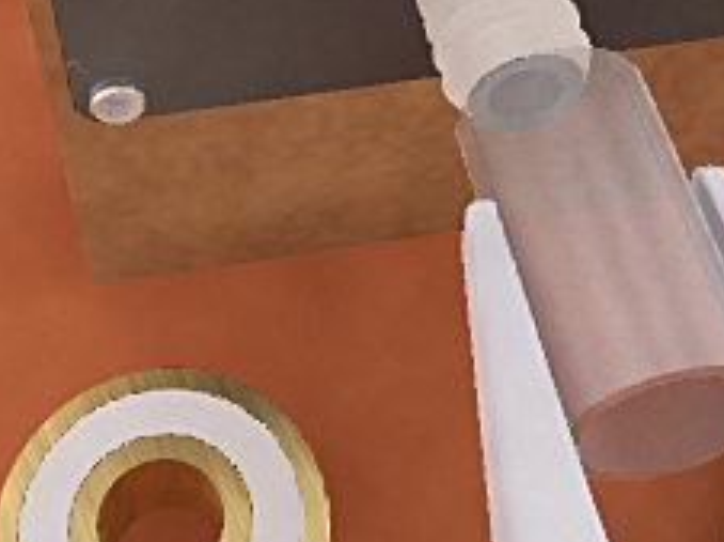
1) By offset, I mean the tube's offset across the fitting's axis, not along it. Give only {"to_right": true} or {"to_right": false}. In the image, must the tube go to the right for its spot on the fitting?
{"to_right": false}
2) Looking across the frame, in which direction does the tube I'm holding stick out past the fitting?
To the right.
